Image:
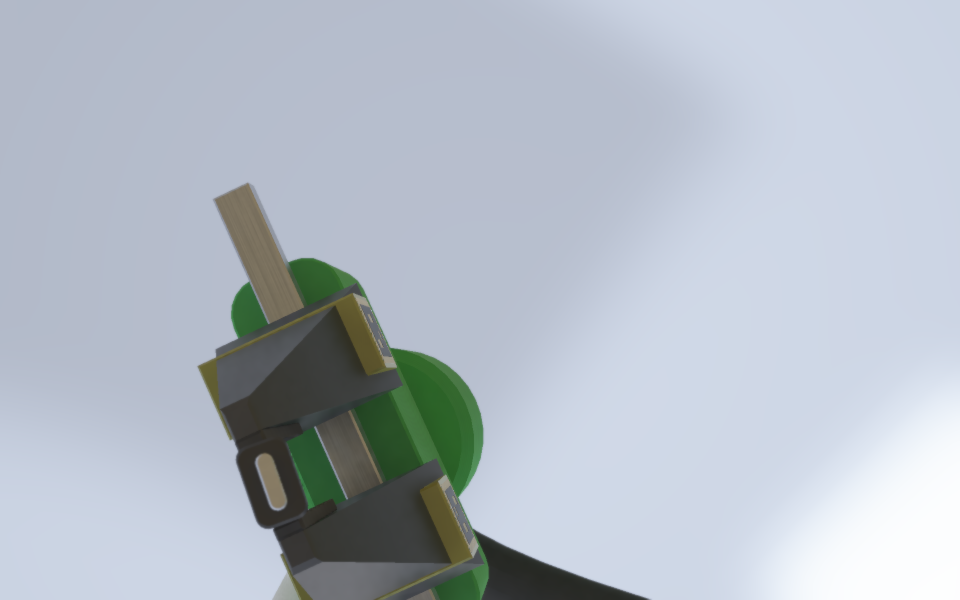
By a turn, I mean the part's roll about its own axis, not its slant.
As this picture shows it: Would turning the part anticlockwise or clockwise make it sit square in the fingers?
anticlockwise
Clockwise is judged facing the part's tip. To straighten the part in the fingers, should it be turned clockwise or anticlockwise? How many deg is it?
5° anticlockwise
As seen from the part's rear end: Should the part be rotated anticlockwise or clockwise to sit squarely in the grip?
clockwise
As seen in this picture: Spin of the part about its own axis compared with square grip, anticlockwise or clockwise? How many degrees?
5° clockwise
